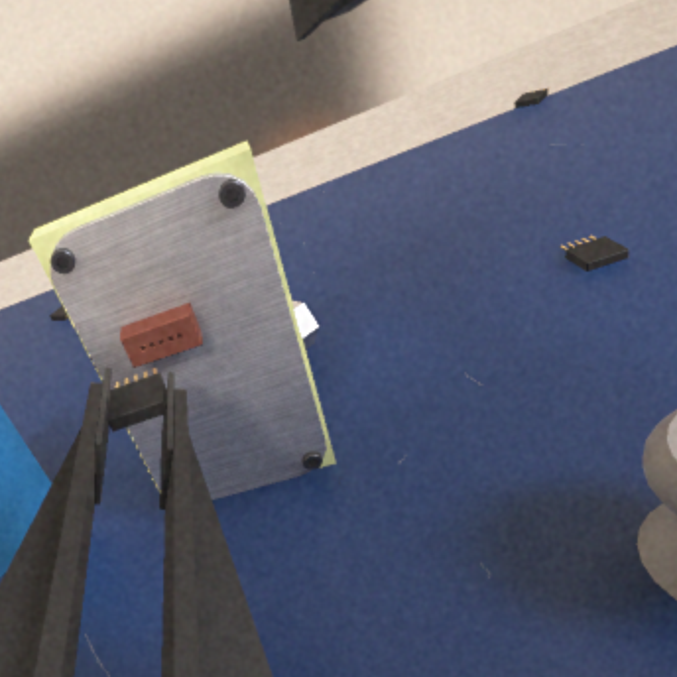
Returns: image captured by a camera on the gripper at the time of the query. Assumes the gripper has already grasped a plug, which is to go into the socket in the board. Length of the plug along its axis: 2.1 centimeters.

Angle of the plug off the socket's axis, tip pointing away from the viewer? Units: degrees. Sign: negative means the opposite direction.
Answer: 5
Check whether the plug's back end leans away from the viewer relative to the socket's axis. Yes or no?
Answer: No
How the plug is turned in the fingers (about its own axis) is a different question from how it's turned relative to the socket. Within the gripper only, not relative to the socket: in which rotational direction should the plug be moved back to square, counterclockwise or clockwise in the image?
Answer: Clockwise
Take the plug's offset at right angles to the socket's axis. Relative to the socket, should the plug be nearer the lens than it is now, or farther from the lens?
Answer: Nearer
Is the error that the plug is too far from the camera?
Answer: Yes
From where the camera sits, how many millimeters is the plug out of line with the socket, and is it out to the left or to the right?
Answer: 5.9 mm, to the left
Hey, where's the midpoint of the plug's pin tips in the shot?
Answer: (136, 376)
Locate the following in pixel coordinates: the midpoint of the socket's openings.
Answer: (161, 342)
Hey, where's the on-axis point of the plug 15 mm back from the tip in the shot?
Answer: (137, 403)
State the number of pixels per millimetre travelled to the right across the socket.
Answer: 3.9
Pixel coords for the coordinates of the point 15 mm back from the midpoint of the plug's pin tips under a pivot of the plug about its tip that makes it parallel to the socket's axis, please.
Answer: (132, 408)
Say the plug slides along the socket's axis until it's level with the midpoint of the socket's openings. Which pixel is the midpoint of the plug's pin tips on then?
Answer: (137, 362)
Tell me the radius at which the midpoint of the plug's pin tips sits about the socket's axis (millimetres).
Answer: 8.6
